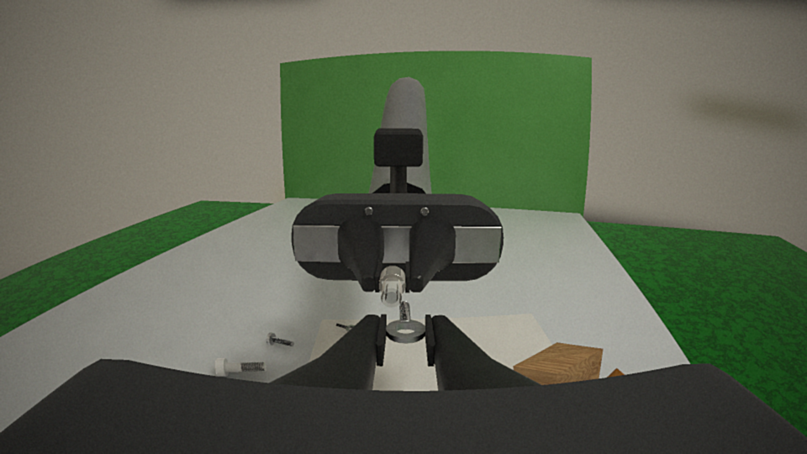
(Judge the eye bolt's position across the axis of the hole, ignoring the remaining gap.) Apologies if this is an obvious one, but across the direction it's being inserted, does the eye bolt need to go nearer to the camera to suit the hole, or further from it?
nearer

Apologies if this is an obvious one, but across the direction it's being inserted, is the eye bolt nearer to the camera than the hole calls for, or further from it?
further

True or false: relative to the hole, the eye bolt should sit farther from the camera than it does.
False

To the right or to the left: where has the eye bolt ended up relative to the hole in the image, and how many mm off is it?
To the right, 5 mm

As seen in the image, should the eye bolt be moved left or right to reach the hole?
Left

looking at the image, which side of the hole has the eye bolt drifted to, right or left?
right
